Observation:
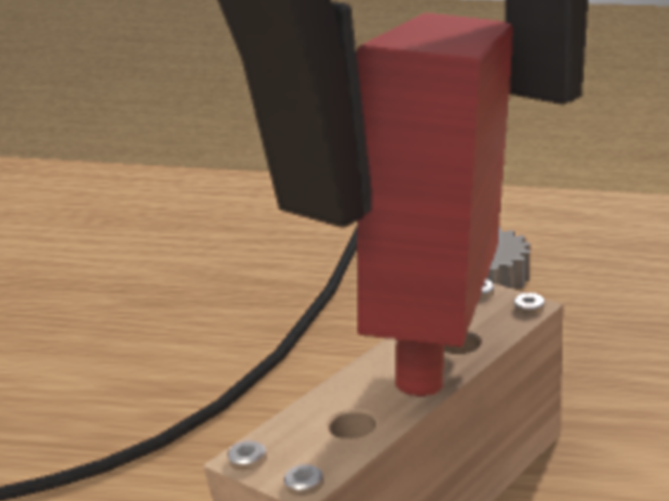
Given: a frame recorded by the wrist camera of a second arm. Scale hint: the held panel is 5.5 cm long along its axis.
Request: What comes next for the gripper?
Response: Tilt the held panel's back end 6° to the left and 8° nearer to the camera, pivoting on its leading end. Twist it 27° clockwise, as seen from its back end. Move the held panel 0.5 cm to the left and 0.4 cm further from the camera. Then push it straight in.

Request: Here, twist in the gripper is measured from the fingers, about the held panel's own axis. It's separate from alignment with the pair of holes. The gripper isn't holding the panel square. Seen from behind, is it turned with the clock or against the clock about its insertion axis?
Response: It's turned against the clock.

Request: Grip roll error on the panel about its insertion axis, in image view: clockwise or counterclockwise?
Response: counterclockwise

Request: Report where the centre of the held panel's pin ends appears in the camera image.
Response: (434, 350)

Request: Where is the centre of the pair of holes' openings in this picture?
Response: (408, 380)

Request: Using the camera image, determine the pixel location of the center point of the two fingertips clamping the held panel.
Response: (448, 145)

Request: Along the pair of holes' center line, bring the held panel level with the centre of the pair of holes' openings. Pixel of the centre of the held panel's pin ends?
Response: (437, 389)
